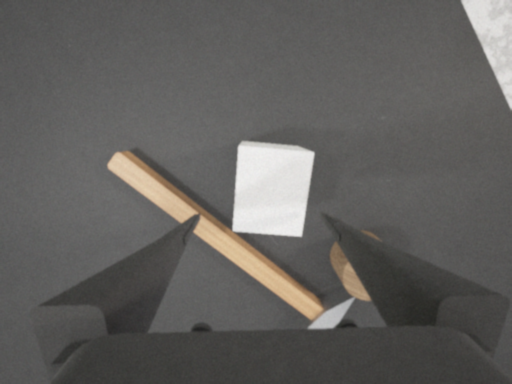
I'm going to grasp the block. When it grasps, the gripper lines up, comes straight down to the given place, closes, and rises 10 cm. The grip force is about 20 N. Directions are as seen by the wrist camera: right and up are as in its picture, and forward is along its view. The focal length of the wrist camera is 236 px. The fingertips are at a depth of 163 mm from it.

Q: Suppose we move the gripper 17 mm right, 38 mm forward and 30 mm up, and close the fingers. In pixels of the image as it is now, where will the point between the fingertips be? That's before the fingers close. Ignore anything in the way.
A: (279, 175)

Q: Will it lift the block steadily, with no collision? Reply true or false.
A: true

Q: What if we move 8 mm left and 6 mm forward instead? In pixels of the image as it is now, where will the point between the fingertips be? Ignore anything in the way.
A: (248, 214)

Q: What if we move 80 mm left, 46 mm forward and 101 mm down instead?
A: (169, 324)

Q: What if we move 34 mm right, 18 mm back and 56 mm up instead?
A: (315, 127)

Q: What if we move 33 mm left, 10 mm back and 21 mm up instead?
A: (209, 184)

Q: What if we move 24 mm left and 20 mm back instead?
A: (220, 218)

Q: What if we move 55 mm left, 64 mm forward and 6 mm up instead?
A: (201, 202)

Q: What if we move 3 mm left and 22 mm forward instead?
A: (255, 212)
